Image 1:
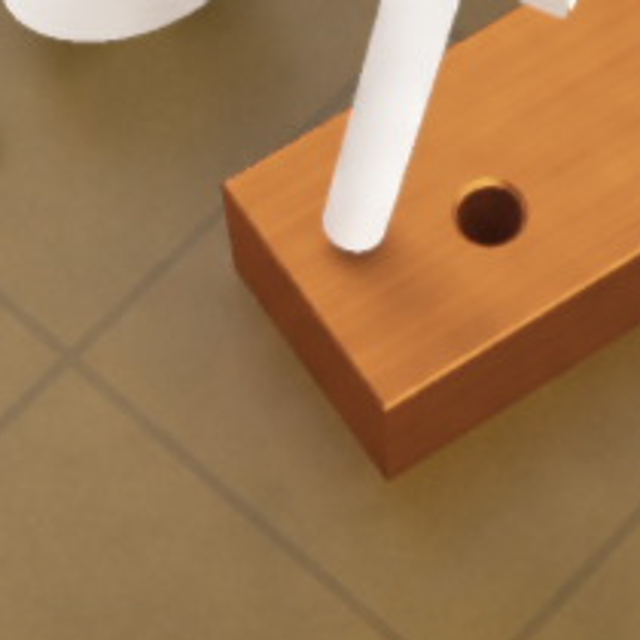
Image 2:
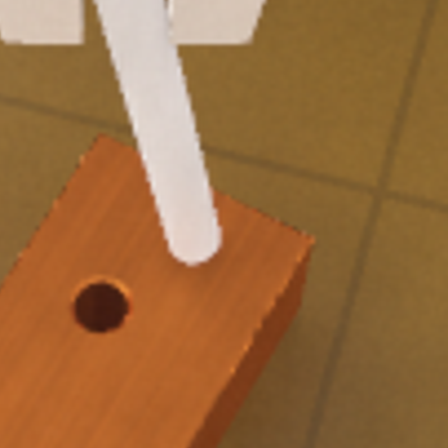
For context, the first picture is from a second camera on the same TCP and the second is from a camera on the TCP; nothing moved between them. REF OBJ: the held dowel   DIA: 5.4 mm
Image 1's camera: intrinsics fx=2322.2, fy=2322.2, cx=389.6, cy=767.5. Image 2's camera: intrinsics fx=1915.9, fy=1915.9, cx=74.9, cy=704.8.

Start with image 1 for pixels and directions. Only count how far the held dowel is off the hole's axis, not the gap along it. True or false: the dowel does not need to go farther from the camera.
False
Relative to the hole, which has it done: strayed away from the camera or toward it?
toward
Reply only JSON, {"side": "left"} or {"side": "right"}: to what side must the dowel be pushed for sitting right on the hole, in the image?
{"side": "right"}
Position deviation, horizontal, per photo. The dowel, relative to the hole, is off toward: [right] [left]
Left
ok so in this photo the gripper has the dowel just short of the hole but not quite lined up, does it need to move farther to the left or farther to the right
farther to the right
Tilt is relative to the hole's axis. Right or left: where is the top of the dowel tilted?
right
